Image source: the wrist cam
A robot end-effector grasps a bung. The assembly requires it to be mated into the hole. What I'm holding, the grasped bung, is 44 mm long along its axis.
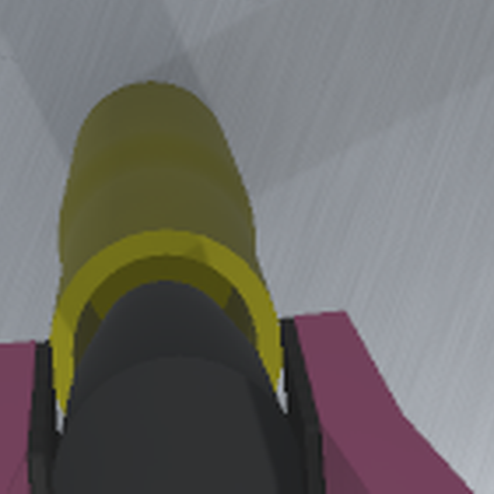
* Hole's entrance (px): (165,351)
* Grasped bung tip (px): (165,354)
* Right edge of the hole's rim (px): (258,351)
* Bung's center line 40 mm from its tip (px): (176,473)
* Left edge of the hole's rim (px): (72,352)
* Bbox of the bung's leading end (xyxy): [95, 281, 234, 427]
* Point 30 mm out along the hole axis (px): (171,434)

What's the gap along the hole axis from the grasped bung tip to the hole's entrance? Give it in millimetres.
Can't tell exactly from nearly end-on: about 0 to 7 mm. A look from the side would help.
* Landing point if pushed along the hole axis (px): (165,351)
